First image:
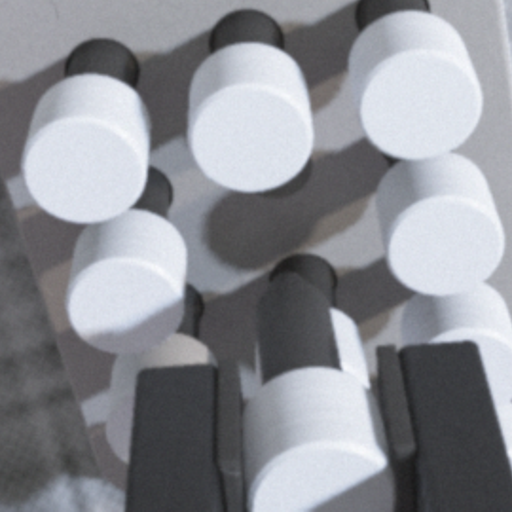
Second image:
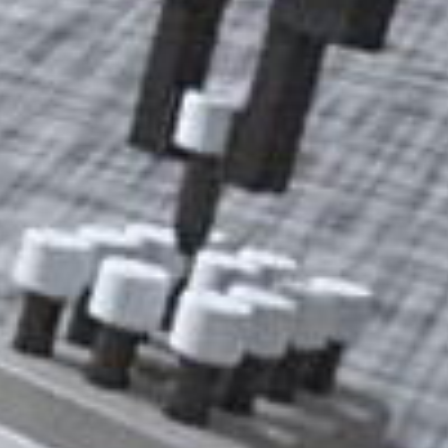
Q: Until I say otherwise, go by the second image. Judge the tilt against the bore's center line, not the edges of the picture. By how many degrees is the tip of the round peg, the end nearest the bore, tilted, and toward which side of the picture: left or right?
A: 3° to the right
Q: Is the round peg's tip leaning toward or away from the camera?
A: It's leaning toward the camera.
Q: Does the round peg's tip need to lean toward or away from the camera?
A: It needs to lean away from the camera.
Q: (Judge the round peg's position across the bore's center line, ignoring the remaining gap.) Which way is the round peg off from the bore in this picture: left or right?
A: left
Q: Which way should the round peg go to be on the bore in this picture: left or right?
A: right
